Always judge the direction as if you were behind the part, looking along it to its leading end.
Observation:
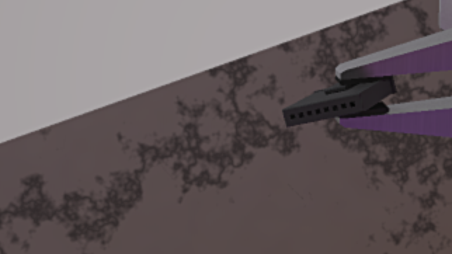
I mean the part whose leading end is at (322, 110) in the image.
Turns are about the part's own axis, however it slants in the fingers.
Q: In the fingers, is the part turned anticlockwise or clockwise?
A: Clockwise
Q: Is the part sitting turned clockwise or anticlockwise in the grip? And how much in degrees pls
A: 19 degrees clockwise
